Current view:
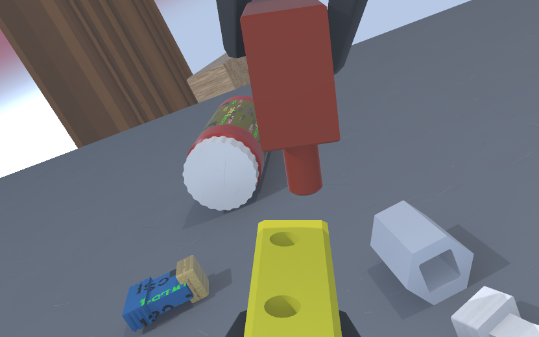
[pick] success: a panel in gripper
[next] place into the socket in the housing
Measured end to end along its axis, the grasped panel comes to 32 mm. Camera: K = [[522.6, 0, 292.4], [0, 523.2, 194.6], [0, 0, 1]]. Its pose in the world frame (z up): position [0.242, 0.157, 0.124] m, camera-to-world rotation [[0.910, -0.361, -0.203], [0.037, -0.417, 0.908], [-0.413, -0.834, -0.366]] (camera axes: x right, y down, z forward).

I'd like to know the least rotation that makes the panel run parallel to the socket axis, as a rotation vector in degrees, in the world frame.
[0, 8, 0]
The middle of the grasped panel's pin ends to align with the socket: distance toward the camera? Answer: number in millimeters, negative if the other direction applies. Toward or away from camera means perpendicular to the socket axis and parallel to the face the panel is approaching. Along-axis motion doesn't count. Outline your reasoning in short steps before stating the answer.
Leading end at [301, 163], socket at [283, 269]
Gap along the axis ≈ 25.4 mm
Pushed straight in, it lands at [300, 268]
Its miss has a component of 1.0 px away from the camera
Scale that way ≈ 2.41 px/mm
Offset = 1.0 / 2.41 = 0.4 mm
So: +0.4
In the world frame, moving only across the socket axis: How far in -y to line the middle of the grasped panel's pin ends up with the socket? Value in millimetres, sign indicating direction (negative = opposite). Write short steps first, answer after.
Move right ≈ -3.8 mm, along [0.91, 0.04, -0.41]
Move away from the camera ≈ -0.4 mm, along [-0.04, 1.00, 0.02]
y: -3.8 × 0.04 + -0.4 × 1.0 = -0.6 mm
So: +0.6
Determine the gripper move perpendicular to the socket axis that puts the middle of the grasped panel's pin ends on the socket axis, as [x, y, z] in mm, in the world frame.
[-3.5, -0.6, 1.6]
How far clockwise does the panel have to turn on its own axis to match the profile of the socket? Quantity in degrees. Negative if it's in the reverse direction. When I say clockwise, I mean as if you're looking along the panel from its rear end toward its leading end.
+3
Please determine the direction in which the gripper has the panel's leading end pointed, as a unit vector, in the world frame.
[-0.29, 0.00, -0.96]
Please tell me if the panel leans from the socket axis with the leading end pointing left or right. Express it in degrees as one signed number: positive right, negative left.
+8
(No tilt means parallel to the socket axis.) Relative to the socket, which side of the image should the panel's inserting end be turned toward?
Left
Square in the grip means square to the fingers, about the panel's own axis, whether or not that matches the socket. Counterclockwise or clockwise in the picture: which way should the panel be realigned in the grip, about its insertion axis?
clockwise
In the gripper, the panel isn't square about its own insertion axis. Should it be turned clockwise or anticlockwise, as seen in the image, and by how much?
clockwise, 27°
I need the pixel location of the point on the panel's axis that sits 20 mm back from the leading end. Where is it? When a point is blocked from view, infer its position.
[288, 65]
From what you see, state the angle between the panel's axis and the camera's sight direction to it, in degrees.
69
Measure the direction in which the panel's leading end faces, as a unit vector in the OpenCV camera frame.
[0.13, 0.90, 0.41]
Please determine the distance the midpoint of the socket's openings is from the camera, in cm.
11.9 cm
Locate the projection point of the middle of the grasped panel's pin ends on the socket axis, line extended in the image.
[282, 163]
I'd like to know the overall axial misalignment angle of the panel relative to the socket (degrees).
8
